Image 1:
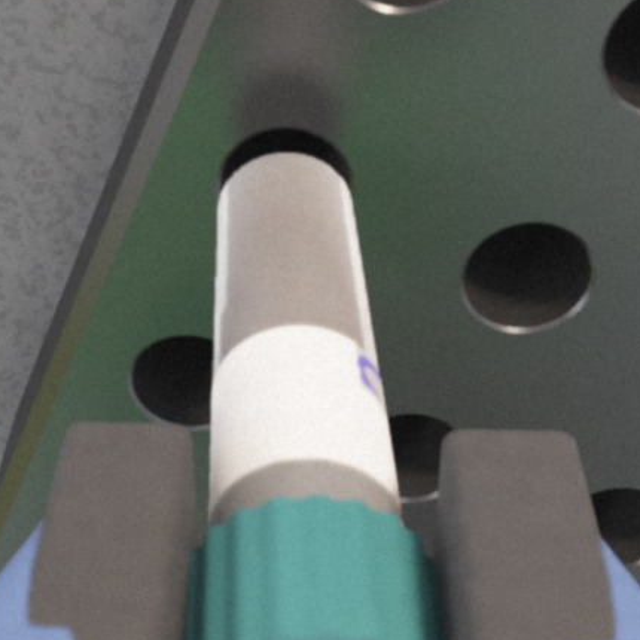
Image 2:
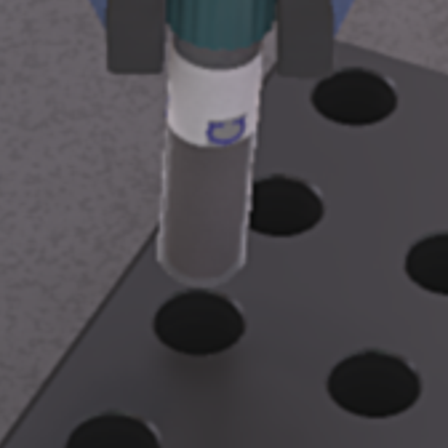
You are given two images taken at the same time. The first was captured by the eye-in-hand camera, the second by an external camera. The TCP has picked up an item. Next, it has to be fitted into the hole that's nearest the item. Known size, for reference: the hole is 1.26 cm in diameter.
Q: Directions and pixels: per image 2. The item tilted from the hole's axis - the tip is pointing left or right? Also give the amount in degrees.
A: 2° left

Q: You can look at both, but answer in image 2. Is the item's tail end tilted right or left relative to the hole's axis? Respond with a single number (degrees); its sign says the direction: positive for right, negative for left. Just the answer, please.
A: 2

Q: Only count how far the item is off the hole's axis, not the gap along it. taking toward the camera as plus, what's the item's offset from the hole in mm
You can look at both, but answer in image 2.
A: -3.1 mm

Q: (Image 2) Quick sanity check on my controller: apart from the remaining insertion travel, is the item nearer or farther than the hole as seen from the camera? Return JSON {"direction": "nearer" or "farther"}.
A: {"direction": "farther"}

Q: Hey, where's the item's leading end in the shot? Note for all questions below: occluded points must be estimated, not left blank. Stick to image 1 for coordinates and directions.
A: (284, 206)

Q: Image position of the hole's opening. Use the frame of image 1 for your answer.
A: (284, 188)

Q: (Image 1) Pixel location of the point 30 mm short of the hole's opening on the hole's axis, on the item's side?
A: (282, 381)

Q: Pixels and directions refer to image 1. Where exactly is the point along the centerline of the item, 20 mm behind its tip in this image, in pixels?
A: (293, 340)

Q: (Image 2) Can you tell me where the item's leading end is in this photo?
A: (200, 260)

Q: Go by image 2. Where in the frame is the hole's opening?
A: (198, 321)

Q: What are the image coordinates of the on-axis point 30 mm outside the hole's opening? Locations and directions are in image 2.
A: (201, 160)

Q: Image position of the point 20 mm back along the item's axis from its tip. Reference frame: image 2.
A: (208, 152)

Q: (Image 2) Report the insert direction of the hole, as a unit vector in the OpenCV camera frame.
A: [0.00, 0.74, 0.67]

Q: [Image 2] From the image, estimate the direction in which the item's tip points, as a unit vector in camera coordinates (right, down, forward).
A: [-0.04, 0.74, 0.67]

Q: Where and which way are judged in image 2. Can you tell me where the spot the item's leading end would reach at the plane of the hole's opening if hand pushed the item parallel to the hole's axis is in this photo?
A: (200, 305)

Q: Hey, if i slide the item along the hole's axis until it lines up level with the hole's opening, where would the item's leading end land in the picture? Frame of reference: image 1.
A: (285, 160)
